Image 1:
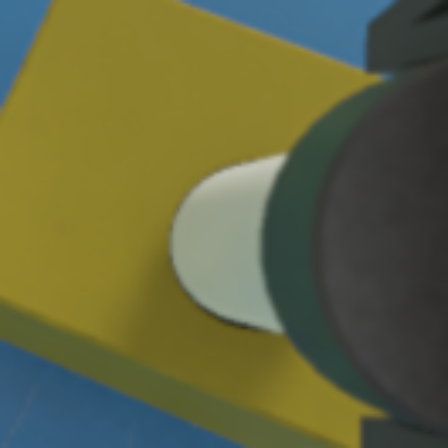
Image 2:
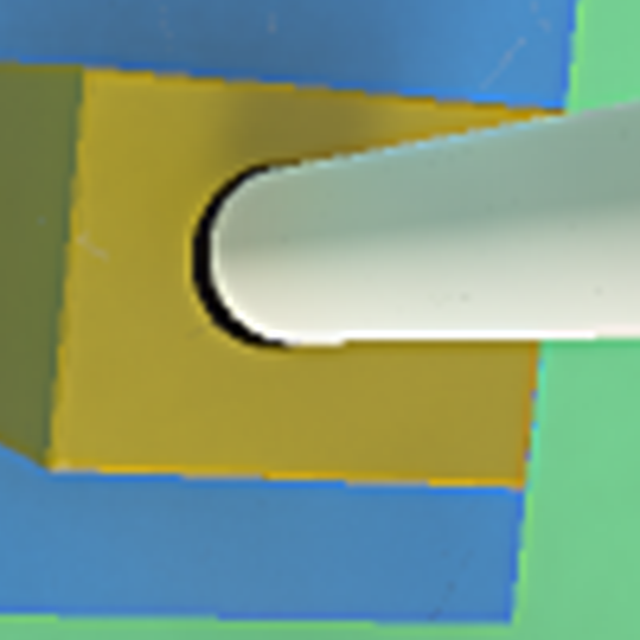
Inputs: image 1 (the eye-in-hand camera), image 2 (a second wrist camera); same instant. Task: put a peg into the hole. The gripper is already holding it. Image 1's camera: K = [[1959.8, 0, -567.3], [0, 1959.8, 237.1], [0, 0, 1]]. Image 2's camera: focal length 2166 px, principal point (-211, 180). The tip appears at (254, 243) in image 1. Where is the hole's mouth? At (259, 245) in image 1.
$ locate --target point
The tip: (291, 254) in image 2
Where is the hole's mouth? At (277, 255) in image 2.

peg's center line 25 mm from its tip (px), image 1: (296, 244)
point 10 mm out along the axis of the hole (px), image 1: (276, 230)
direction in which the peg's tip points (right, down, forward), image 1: [0.25, 0.00, 0.97]
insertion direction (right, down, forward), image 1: [0.24, 0.16, 0.96]
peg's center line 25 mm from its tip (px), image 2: (423, 241)
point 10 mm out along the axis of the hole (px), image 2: (330, 267)
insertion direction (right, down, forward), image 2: [-0.25, -0.07, 0.96]
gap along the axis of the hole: 1 mm
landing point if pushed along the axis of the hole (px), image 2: (284, 253)
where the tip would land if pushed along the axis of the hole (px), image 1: (252, 245)

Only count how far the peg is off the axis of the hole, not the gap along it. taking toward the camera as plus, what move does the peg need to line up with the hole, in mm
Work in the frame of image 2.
+1 mm

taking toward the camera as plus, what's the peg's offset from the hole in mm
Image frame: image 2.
-1 mm

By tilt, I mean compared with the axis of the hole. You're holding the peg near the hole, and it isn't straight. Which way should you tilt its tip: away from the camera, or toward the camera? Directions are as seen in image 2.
toward

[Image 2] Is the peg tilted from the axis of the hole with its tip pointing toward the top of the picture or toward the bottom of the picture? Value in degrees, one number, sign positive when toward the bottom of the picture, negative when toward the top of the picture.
8

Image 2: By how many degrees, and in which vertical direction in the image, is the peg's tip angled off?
8° down

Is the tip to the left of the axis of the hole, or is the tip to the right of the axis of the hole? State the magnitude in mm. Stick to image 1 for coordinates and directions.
left, 1 mm

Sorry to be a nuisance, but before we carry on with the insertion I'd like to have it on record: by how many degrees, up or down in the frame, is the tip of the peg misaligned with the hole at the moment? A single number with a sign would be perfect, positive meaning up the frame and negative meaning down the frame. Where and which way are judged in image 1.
+9°

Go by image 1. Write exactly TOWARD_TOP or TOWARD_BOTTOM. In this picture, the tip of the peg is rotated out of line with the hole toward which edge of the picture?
TOWARD_TOP
